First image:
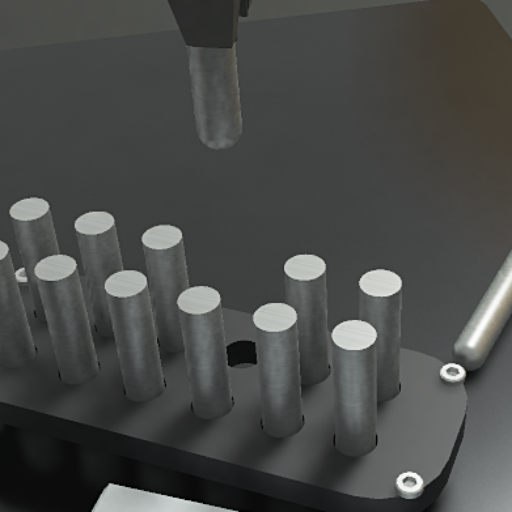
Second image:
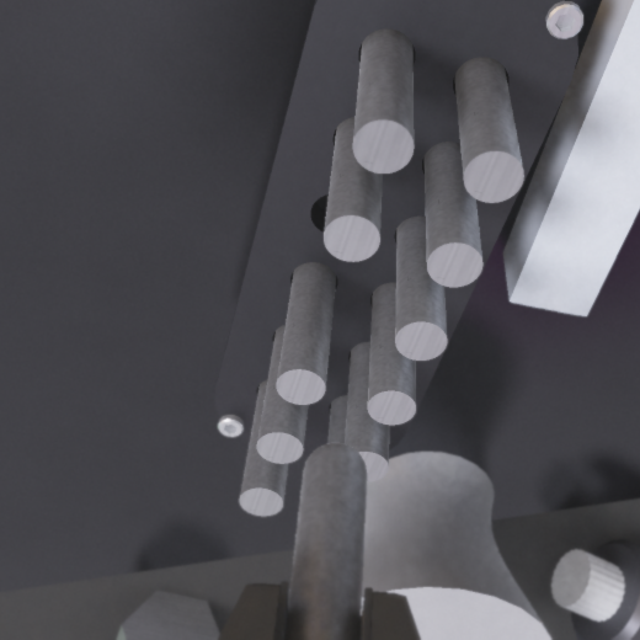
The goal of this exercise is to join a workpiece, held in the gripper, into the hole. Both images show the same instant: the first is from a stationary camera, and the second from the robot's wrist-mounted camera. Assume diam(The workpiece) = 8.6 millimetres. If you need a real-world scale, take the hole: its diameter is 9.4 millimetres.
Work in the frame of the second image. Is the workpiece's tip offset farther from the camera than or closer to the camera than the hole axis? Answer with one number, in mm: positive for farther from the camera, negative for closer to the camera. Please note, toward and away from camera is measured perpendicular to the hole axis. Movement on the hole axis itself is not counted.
-1.0

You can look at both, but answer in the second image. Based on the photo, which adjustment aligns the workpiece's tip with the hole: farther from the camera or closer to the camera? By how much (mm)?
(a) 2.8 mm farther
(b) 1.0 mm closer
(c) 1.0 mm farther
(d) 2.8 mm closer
c
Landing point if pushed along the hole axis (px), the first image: [243, 365]
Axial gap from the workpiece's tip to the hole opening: 58.6 mm
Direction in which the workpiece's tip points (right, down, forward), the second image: [0.03, -0.64, 0.77]
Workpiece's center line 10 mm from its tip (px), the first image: [216, 100]

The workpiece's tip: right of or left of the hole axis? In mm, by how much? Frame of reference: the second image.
3.7 mm right

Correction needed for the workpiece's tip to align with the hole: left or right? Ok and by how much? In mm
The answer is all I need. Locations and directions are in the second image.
3.7 mm left

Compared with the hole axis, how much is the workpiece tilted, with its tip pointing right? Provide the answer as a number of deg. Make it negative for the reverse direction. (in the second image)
0
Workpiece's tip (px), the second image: [337, 451]
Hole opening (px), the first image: [242, 354]
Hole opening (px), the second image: [335, 215]
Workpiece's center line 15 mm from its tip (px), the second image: [330, 542]
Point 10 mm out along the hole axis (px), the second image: [332, 246]
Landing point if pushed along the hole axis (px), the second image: [355, 212]
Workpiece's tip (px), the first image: [221, 145]

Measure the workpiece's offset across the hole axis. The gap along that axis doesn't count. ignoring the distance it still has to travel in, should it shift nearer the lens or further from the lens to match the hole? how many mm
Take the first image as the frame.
further from the lens, 3.8 mm
